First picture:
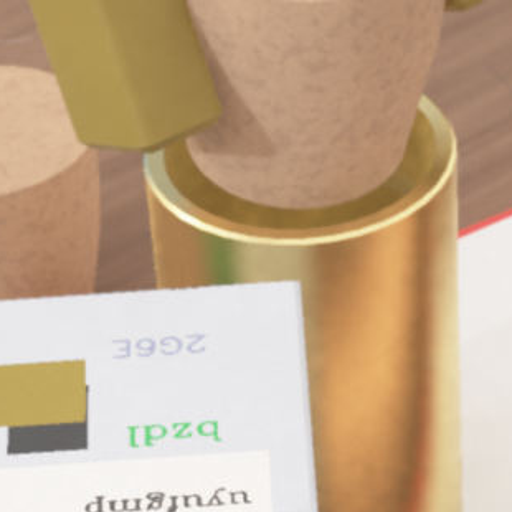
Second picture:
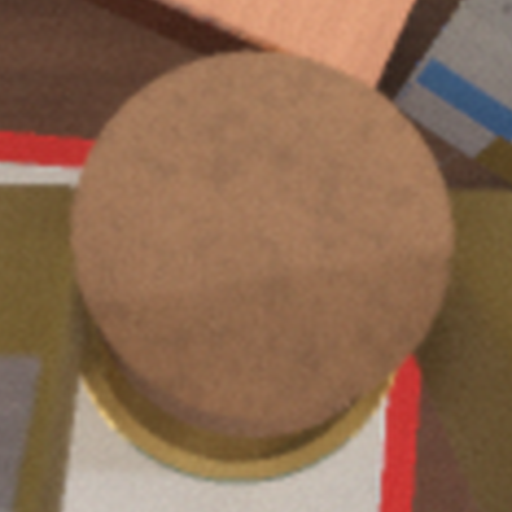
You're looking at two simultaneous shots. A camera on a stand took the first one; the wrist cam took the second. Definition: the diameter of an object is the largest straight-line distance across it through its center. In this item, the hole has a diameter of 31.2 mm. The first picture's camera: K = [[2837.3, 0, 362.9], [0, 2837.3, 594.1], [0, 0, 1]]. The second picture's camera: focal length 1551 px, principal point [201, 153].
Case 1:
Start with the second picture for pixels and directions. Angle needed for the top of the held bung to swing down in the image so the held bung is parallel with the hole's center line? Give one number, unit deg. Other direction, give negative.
8
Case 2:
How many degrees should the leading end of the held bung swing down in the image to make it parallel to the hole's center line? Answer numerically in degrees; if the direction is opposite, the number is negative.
-8
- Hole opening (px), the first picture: [299, 148]
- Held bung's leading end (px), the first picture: [296, 134]
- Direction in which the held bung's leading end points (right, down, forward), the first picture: [-0.05, 0.65, 0.76]
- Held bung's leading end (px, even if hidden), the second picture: [240, 311]
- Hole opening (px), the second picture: [237, 310]
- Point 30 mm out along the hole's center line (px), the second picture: [257, 279]
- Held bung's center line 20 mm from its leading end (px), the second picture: [253, 262]
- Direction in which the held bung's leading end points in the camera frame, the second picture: [-0.03, 0.32, 0.95]
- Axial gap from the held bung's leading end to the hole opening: 2 mm
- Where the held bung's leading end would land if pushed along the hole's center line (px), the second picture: [239, 312]
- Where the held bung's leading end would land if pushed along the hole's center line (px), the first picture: [297, 148]
